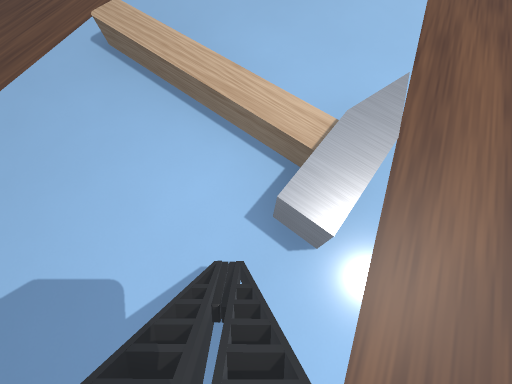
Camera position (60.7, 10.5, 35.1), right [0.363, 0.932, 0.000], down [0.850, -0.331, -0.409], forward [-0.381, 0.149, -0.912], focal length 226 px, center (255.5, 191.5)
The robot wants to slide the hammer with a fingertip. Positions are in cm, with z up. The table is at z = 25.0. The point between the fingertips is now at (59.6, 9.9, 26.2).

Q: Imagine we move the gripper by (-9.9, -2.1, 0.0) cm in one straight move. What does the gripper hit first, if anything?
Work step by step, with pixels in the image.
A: Path of the gripper's tip: (229, 268) to (131, 100)
Height above the table: 1.2 cm to 1.2 cm
Nothing is in the way.
Answer: Nothing

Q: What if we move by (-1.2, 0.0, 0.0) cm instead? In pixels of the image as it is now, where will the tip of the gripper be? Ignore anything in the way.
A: (219, 239)

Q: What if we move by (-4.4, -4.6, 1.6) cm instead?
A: (62, 192)

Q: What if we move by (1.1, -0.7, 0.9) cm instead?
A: (215, 306)

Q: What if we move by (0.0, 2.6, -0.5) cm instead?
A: (289, 245)
